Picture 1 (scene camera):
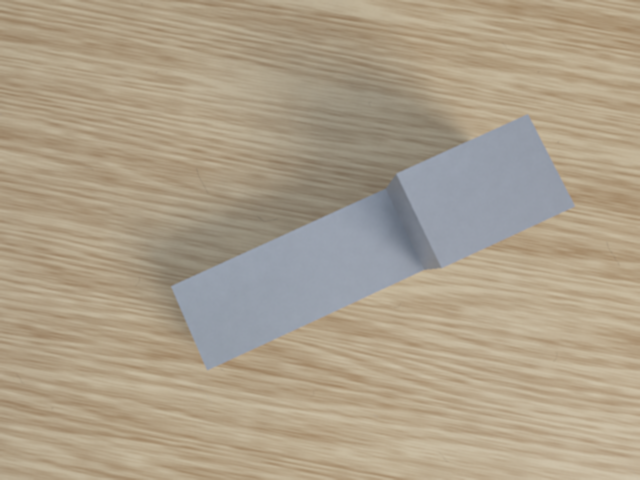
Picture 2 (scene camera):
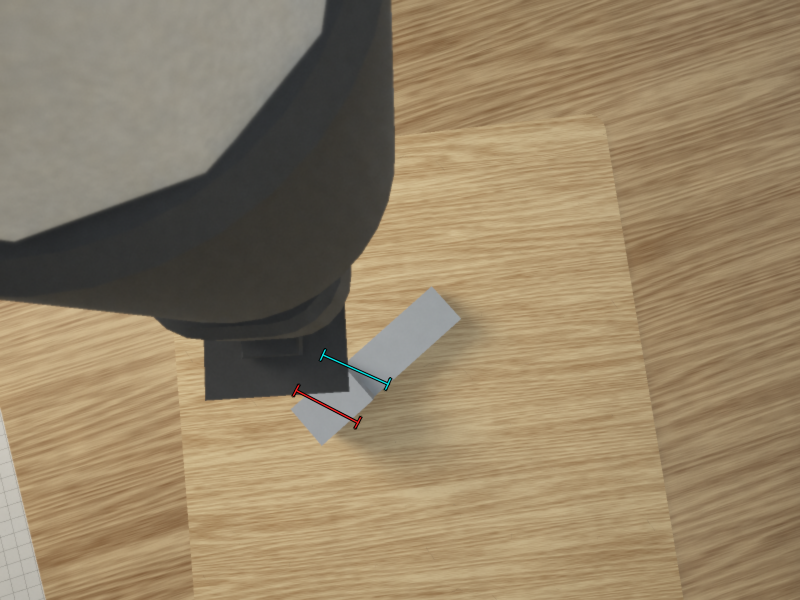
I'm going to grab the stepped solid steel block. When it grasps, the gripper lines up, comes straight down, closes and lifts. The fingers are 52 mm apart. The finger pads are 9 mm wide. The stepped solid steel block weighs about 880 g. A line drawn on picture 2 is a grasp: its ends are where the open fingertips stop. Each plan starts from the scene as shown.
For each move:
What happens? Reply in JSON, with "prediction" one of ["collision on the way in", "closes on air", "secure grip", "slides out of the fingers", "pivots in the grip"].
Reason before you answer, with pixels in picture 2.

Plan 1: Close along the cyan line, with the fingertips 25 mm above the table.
Open fingertips: [322, 354] and [387, 384]
Way in: clear.
The fingers overlap it by 17 mm from their tips.
They meet a corner or a slope.
That's too steep for friction to hold.
Answer: {"prediction": "slides out of the fingers"}

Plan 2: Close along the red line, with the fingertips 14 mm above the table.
Open fingertips: [296, 390] and [357, 422]
Way in: clear.
The fingers overlap it by 27 mm from their tips.
Width at the pads: 40 mm
Once gripped, the pads press on it about 10° from head-on.
Weight: about 880 g
Center of mass: [366, 374], 37 mm horizontally from the middle of where it's gripped
That's more twist than the pads can resist.
Answer: {"prediction": "pivots in the grip"}
